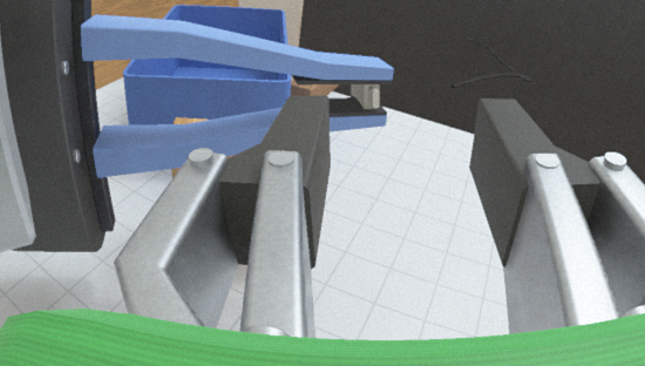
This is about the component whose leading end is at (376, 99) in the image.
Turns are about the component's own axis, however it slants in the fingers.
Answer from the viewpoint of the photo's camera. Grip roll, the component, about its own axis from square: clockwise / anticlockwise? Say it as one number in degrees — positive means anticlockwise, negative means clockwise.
+7
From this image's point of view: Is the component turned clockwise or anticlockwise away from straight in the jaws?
Anticlockwise
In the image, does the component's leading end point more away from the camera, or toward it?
Toward
